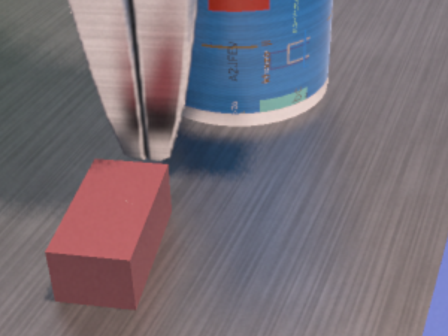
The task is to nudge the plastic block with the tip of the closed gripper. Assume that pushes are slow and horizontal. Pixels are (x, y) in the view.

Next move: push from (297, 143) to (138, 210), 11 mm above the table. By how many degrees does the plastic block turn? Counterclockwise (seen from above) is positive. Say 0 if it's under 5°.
28
